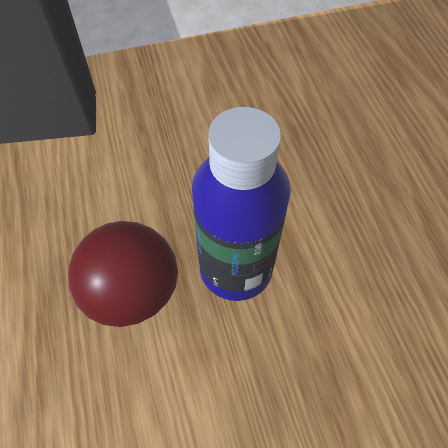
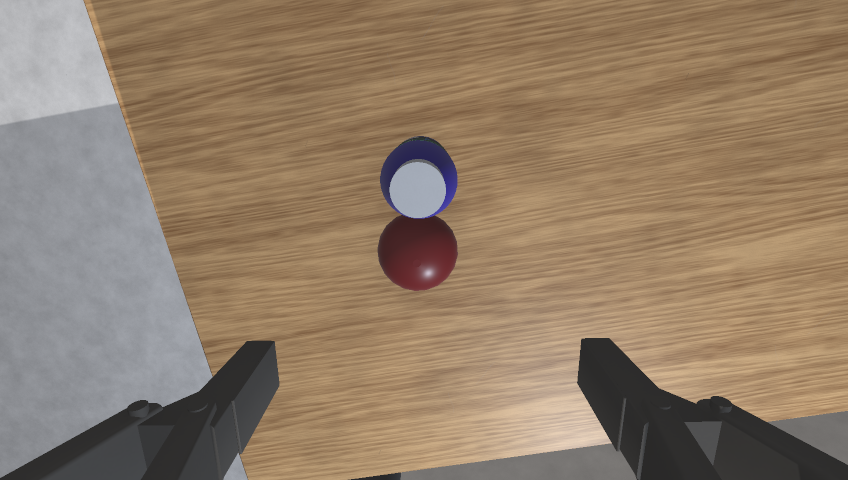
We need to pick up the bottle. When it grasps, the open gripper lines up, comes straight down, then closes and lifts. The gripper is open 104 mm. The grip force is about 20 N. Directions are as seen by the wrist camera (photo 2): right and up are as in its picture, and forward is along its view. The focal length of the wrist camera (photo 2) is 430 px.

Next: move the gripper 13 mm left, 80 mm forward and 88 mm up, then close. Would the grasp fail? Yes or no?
Yes

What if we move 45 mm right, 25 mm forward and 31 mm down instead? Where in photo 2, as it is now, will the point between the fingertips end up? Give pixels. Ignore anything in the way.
[539, 421]

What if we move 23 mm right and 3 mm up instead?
[493, 353]

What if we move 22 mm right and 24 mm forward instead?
[482, 345]

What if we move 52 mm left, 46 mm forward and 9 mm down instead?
[310, 352]
